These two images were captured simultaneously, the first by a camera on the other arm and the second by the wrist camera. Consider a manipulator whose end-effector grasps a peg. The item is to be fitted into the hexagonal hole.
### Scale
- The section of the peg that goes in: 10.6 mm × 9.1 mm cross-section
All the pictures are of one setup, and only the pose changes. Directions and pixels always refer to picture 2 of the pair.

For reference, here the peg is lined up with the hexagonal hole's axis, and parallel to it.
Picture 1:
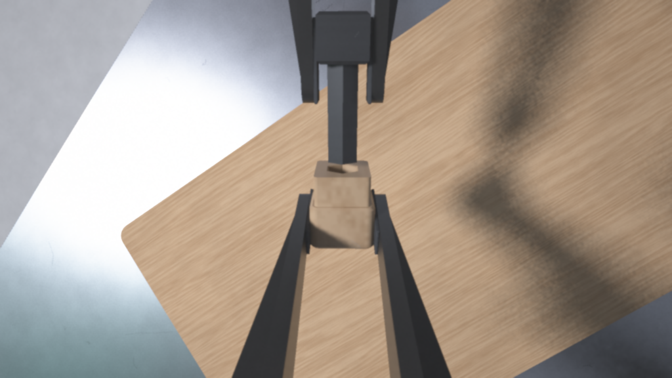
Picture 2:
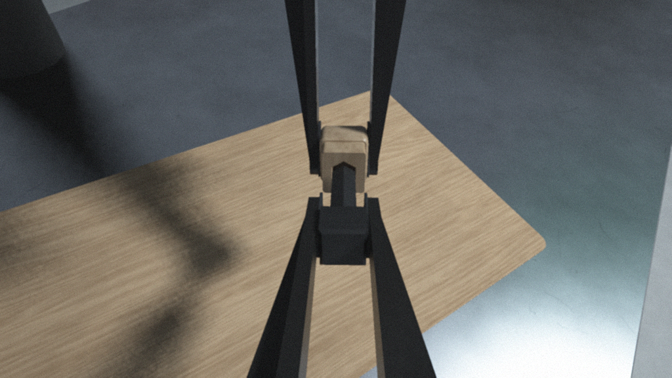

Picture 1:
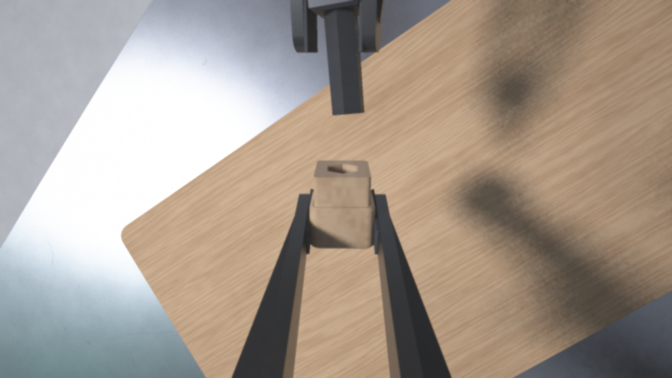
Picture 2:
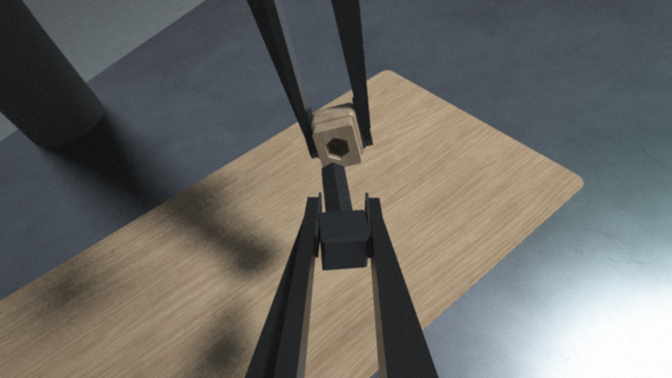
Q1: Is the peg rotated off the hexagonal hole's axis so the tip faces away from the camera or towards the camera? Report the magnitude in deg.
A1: Towards, 6°

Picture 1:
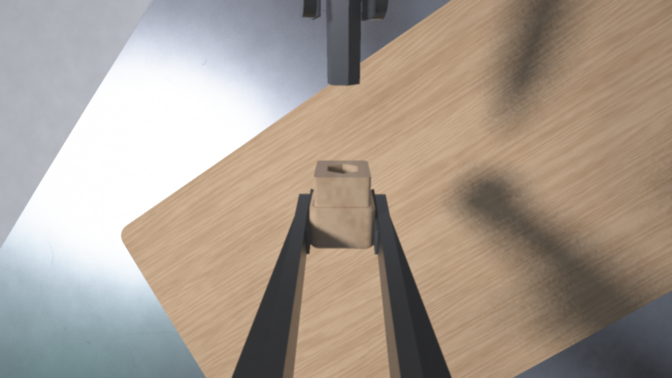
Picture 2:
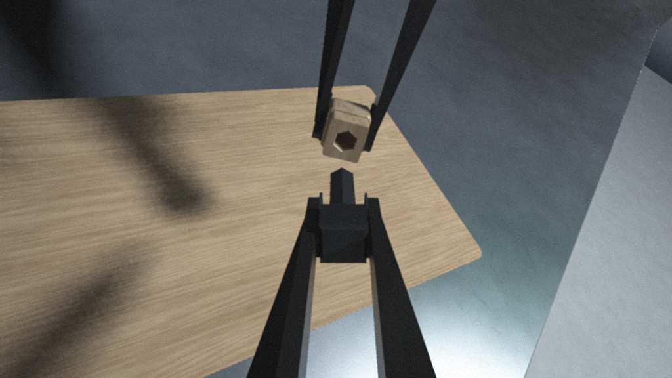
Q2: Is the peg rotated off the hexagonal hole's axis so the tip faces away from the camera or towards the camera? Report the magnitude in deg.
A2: Away, 3°

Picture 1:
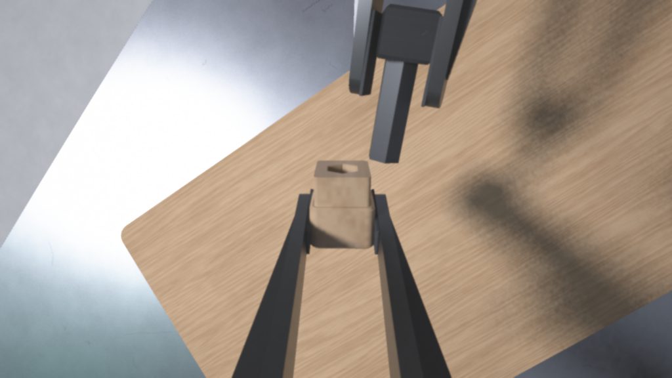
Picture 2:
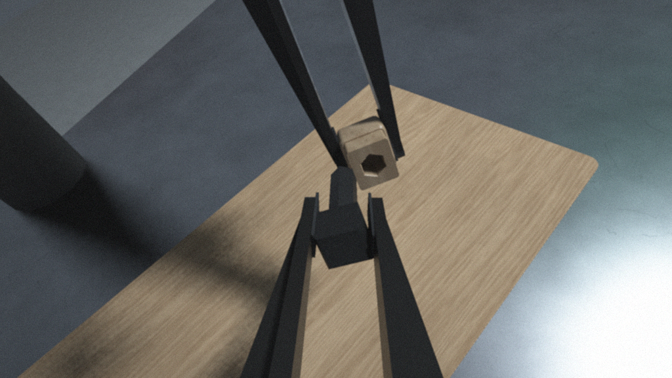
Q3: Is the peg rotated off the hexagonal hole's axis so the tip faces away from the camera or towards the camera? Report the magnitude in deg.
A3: 0°

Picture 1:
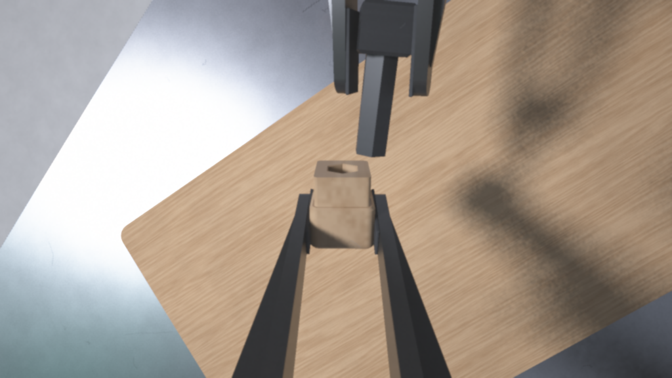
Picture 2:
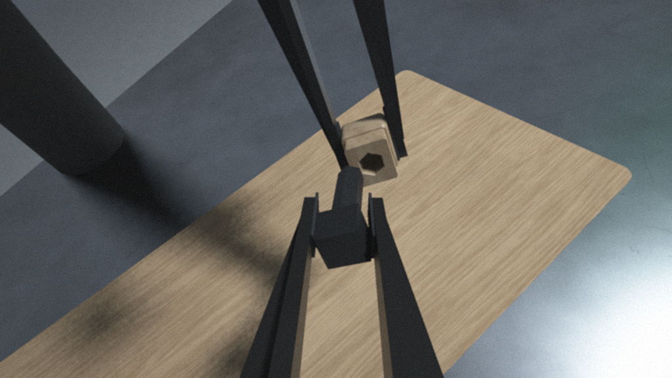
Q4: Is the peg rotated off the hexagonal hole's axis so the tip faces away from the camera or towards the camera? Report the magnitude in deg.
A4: Towards, 1°

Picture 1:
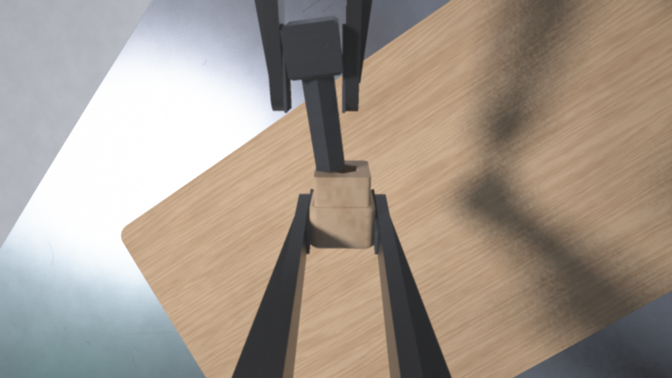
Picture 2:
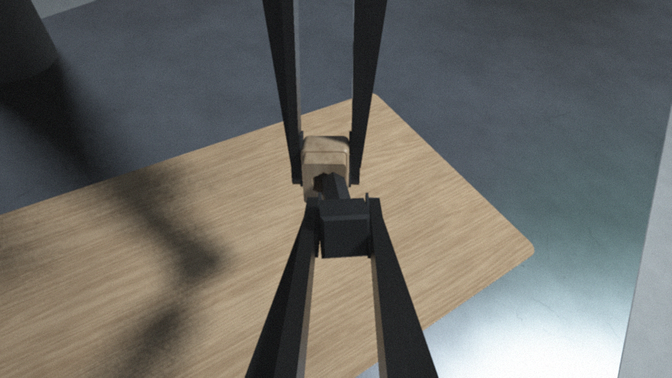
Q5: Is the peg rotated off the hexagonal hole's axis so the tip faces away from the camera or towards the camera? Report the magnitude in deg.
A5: Away, 10°
